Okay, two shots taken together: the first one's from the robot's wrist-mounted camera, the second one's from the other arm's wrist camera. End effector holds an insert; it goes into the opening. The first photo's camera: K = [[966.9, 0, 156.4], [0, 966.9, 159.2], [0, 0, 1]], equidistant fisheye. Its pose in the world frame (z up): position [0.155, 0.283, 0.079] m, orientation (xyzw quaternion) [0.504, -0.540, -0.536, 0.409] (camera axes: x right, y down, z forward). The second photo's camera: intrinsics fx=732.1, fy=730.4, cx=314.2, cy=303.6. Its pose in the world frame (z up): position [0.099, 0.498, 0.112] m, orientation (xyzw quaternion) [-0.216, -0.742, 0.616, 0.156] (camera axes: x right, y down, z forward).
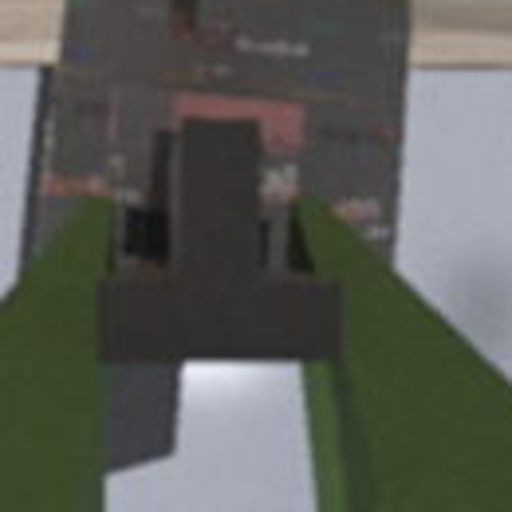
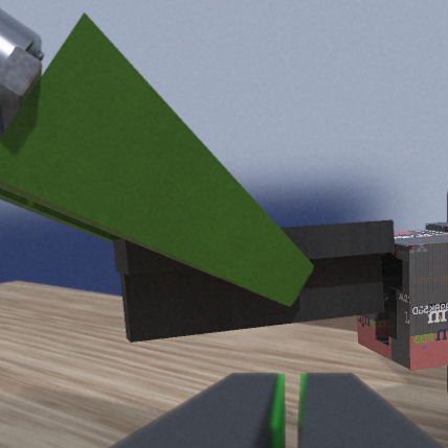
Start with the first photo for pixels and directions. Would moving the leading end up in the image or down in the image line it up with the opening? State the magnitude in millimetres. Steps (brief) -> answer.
Leading end at [194, 243], opening at [201, 189]
Gap along the axis ≈ 2.2 mm
Pushed straight in, it lands at [194, 243]
Its miss has a component of 54.0 px down in the image
Scale that way ≈ 4.96 px/mm
Offset = 54.0 / 4.96 = 10.9 mm
=> 10.9 mm up
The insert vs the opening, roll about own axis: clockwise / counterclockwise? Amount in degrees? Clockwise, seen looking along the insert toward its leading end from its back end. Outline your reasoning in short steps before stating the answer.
Across its leading end, its midline runs from [194, 170] to [194, 316]
Matched to the opening, that would run from [201, 171] to [187, 316]
So it's rolled about 6° counterclockwise
=> 6° counterclockwise
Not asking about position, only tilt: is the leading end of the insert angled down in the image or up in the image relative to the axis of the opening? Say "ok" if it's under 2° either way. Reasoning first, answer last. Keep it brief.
Leading end at [194, 243]
50 mm back along its center line: [207, 242]
If it were straight, that would be at [207, 242]
The difference has a component of 0.0 px up in the image
At about 6.79 px/mm, that's 0.0 / 6.79 = 0.0 mm
Its back end leans asin(0.0 / 50) = 0° that way
=> ok
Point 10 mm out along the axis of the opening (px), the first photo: [203, 186]
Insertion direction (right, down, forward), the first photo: [0.00, 0.09, 1.00]
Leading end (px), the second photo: [374, 266]
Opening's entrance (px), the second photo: [381, 299]
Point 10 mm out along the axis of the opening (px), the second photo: [353, 302]
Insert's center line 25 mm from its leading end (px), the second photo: [302, 273]
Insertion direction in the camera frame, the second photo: [0.93, -0.10, 0.36]
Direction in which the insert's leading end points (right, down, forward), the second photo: [0.93, -0.10, 0.36]
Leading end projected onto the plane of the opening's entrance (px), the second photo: [381, 266]
